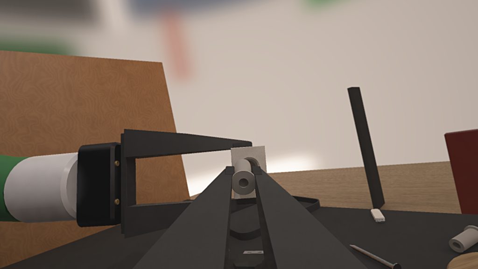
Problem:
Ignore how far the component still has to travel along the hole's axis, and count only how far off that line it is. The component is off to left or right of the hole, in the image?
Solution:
Left

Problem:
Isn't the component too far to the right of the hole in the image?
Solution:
No

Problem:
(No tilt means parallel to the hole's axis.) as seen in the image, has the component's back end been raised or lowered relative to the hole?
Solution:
it's been lowered.

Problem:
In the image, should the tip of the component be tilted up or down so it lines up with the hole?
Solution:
down

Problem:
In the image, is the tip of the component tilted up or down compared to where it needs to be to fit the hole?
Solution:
up
